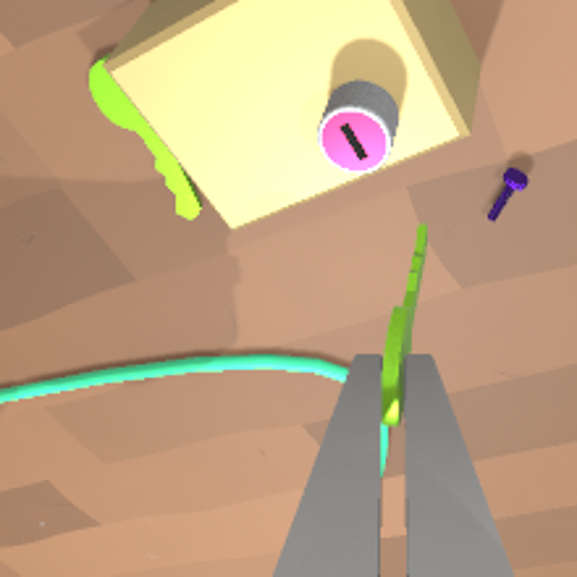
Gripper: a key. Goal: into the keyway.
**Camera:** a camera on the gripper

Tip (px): [423, 231]
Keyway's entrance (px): [354, 141]
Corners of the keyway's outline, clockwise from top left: [338, 126], [348, 122], [369, 156], [359, 160]
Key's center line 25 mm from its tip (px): [409, 305]
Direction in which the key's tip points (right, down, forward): [0.14, -0.73, 0.66]
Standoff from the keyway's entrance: 1.11 cm
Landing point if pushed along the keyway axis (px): [429, 202]
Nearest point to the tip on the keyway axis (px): [345, 169]
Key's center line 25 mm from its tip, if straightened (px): [409, 305]

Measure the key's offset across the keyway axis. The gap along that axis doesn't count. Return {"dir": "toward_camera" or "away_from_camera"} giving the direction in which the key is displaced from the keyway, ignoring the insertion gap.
{"dir": "away_from_camera"}

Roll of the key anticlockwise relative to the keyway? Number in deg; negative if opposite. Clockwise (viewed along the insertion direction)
-29

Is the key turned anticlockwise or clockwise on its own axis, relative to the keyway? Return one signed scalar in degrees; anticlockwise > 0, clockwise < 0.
-29

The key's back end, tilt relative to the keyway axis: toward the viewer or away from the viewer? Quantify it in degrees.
0°
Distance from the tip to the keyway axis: 2.24 cm
